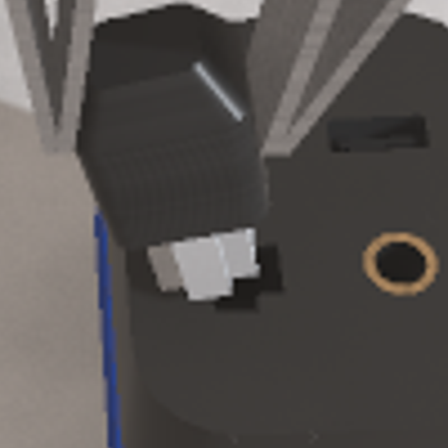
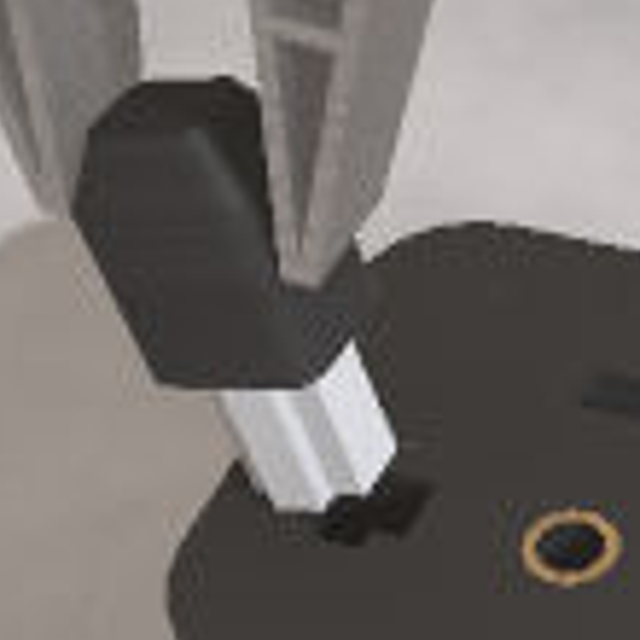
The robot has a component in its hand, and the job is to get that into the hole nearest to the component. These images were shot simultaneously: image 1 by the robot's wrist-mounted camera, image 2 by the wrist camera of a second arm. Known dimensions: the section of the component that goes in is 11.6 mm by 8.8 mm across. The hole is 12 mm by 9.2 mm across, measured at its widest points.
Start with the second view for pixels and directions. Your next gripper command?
Swing the component's rear end 10° right and 12° towards the camera, pivoting on its leading end. Shift the component 2.3 mm right and 2.2 mm towards the camera. Then slide it straight in.
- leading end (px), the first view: (207, 261)
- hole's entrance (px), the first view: (232, 271)
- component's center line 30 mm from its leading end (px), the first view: (160, 104)
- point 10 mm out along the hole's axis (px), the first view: (242, 228)
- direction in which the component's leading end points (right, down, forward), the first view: [0.33, 0.44, 0.83]
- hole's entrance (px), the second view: (360, 497)
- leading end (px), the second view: (328, 471)
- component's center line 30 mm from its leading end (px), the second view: (204, 198)
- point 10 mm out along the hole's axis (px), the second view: (344, 420)
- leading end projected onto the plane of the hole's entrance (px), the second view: (330, 485)
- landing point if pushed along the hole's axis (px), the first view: (205, 268)

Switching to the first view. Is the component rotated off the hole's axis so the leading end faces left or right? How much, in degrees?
right, 15°
